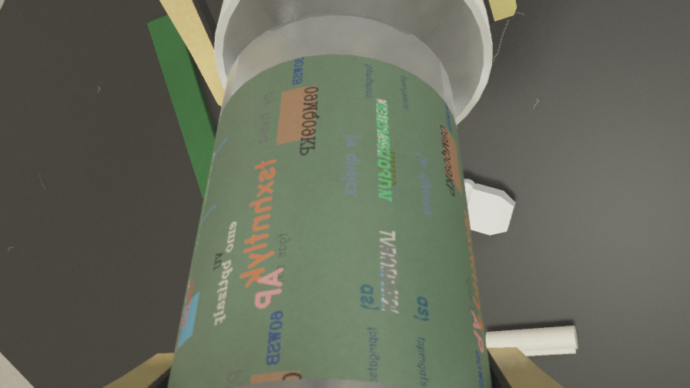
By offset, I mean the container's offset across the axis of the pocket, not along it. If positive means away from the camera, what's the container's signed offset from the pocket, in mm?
+6 mm
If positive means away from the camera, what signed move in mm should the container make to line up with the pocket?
-6 mm
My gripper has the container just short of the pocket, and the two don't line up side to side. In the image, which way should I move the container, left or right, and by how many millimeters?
Right, 3 mm
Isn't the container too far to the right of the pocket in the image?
No
